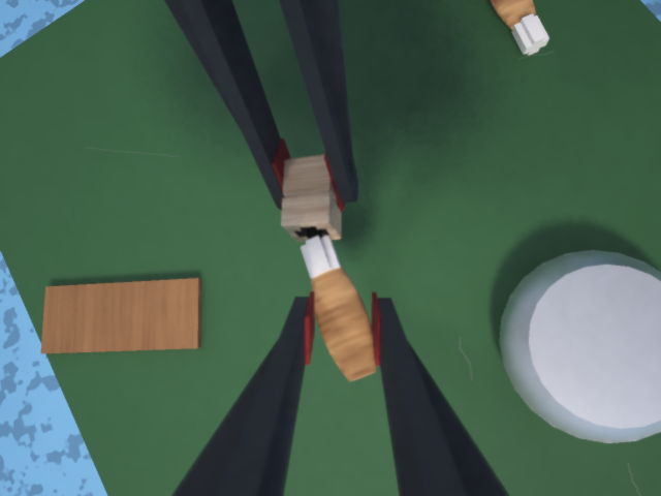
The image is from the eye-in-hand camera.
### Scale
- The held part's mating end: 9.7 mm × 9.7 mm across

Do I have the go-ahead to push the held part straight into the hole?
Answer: Not yet. Tilt the held part's back end 19.2° left and 5.9° away from the camera, pivoting on its tip. Shift the held part 1.3 mm left and 4.4 mm towards the camera. Then push it straight in.

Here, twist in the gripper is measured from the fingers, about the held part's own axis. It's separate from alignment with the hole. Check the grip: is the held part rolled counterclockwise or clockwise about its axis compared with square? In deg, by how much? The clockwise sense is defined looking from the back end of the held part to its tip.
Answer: 13.1° counterclockwise
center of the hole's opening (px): (312, 233)
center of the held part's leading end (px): (315, 243)
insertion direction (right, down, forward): [0.02, -0.94, 0.33]
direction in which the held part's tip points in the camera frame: [-0.32, -0.87, 0.38]
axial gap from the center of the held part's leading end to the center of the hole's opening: 1.7 mm
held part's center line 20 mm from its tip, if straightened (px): (313, 304)
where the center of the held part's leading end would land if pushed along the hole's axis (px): (315, 238)
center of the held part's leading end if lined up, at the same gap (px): (311, 238)
